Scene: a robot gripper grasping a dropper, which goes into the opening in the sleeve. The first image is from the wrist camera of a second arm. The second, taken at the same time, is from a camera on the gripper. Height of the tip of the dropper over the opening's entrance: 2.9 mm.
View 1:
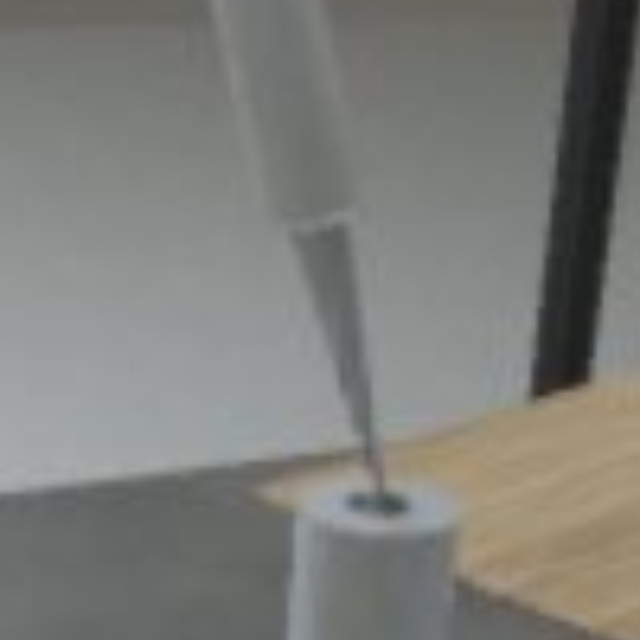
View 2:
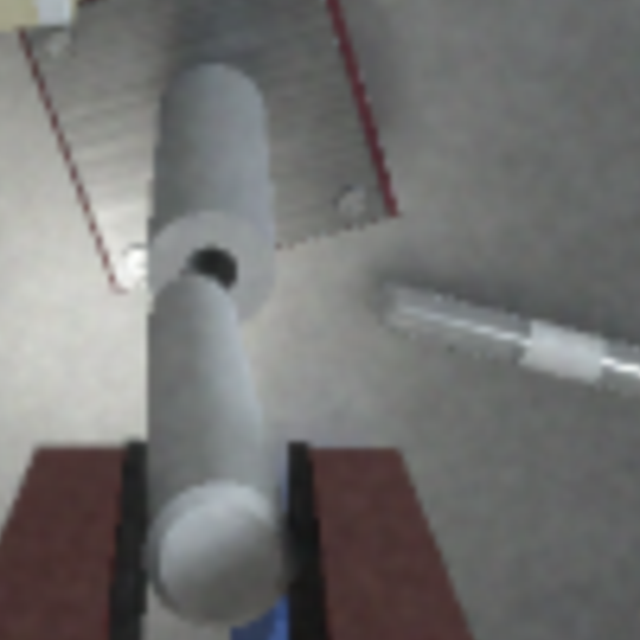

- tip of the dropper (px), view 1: (380, 491)
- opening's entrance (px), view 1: (379, 504)
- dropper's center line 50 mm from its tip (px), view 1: (272, 21)
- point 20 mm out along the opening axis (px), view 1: (393, 325)
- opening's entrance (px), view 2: (210, 271)
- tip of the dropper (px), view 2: (186, 268)
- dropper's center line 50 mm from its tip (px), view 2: (196, 352)
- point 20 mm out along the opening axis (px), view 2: (210, 345)
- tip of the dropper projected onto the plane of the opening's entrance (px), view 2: (186, 258)
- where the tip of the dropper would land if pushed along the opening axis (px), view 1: (378, 516)
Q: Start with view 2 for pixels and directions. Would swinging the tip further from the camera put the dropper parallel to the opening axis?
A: no
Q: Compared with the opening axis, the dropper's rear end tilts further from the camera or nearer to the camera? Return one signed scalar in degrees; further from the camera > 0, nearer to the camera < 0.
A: -18
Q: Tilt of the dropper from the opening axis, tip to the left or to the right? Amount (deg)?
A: left, 2°
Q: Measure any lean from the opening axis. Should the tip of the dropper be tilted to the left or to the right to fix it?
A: The tip should be tilted to the right.
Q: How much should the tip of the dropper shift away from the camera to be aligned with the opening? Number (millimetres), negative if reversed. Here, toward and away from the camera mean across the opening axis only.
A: +2.0
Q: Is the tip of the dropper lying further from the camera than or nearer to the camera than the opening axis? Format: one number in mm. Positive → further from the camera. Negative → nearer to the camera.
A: -2.0
